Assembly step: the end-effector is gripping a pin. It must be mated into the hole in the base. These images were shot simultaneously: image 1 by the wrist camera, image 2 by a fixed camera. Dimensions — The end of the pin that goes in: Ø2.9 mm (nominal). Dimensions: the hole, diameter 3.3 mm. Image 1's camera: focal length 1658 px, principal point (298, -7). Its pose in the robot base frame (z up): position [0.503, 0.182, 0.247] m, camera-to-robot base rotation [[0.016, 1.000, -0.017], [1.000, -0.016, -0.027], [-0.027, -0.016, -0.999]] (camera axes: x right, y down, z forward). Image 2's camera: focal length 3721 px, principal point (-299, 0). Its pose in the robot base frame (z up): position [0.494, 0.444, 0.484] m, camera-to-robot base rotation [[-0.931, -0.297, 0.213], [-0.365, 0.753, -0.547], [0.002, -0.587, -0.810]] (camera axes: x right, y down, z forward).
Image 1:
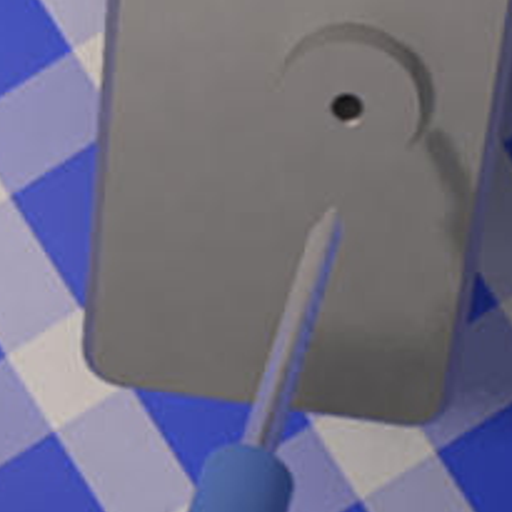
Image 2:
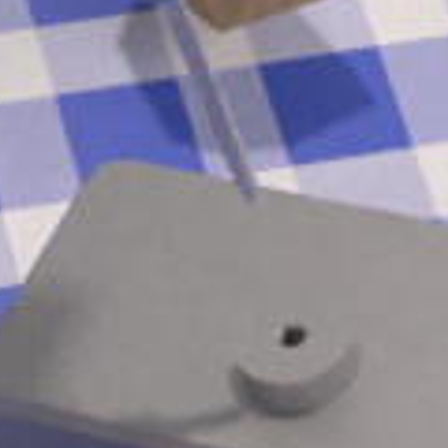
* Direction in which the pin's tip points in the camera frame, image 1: [0.21, -0.48, 0.85]
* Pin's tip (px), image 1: (335, 208)
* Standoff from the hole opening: 25.4 mm
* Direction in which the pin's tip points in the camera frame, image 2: [0.38, 0.79, 0.48]
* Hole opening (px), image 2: (291, 335)
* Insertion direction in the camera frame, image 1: [0.07, -0.36, 0.93]
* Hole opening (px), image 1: (347, 109)
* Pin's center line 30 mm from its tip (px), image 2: (181, 22)
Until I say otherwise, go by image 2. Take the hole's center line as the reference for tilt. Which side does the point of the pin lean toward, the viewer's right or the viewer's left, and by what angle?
The viewer's right, 2°
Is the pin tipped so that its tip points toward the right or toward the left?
Its tip points toward the right.
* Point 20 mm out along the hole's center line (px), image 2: (256, 235)
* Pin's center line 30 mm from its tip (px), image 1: (265, 427)
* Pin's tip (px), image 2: (257, 208)
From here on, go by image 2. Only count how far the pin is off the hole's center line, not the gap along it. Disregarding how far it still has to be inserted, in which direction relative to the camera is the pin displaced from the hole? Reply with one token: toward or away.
toward
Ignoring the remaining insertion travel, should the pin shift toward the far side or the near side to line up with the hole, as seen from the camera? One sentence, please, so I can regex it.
It should shift toward the far side.
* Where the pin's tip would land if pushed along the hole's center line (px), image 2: (301, 337)
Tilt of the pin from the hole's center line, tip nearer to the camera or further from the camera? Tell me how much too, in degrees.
Nearer, 11 deg
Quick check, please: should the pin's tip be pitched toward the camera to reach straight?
No
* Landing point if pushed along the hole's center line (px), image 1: (347, 98)
